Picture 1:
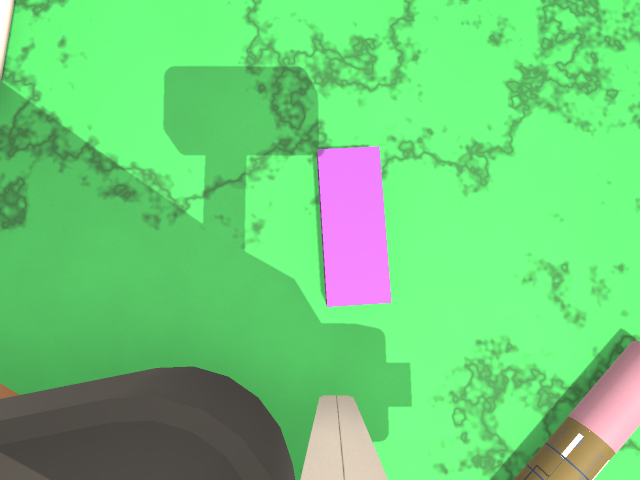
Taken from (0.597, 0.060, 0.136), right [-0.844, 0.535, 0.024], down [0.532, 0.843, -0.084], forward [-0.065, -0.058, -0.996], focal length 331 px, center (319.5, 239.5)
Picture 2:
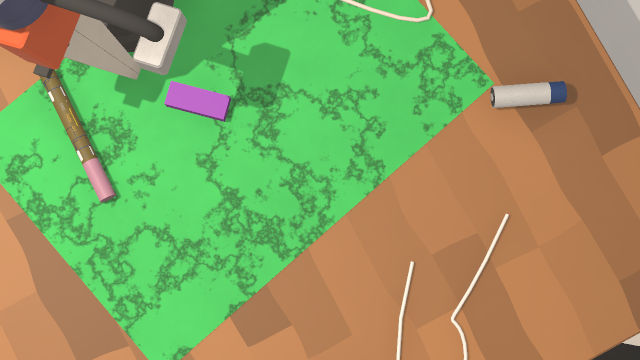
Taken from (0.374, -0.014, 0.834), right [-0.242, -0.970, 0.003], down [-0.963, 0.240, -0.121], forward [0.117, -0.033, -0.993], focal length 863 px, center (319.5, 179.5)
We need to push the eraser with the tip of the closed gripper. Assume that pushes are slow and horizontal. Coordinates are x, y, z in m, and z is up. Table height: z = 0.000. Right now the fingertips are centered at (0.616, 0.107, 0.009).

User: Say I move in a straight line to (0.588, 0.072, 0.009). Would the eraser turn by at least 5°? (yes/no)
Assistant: no
